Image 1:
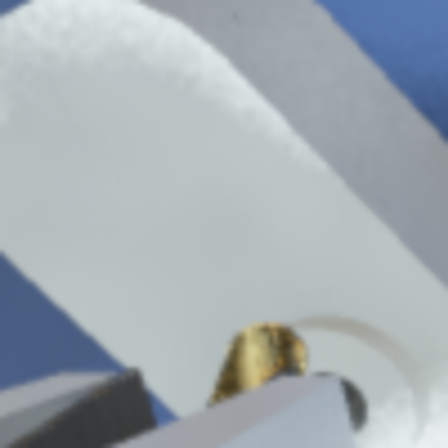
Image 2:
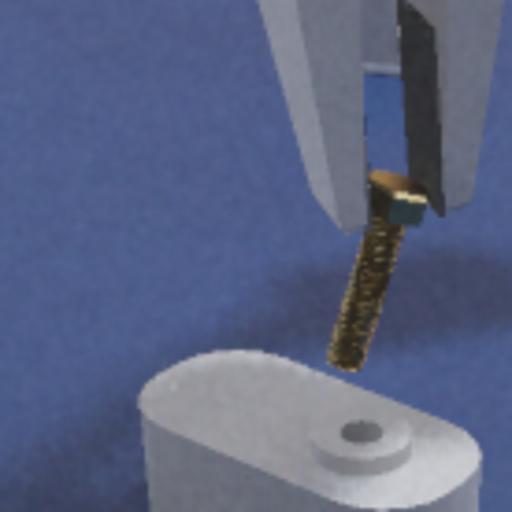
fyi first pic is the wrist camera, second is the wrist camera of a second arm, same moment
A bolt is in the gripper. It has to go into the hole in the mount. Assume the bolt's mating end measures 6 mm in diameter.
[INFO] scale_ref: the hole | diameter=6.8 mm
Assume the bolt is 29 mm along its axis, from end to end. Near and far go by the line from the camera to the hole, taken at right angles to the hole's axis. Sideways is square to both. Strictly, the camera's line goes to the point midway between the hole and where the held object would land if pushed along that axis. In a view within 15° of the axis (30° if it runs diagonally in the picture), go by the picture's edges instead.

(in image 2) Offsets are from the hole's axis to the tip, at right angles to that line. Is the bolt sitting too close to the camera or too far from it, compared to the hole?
Too far

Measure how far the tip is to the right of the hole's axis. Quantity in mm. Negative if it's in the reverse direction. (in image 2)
-2.6

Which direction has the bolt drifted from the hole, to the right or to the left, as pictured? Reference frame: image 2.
It has drifted to the left.

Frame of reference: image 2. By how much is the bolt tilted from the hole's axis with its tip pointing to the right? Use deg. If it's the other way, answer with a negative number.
-17

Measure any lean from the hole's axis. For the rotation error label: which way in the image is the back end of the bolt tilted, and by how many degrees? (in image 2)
Right, 17°

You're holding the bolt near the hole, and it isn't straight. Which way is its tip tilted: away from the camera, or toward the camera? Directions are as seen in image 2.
toward
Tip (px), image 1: (269, 352)
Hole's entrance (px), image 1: (329, 406)
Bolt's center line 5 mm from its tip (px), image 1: (262, 374)
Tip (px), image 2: (343, 364)
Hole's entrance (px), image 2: (361, 432)
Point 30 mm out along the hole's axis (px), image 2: (359, 248)
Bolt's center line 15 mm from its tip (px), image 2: (371, 274)
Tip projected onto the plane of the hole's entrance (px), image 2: (344, 405)
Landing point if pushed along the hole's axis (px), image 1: (307, 321)

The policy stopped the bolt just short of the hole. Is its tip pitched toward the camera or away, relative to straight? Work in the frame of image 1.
Its tip is pitched away from the camera.

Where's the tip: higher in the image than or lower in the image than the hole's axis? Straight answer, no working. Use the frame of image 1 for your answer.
Higher

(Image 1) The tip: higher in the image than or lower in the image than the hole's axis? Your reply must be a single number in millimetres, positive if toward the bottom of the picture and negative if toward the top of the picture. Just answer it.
-6.6
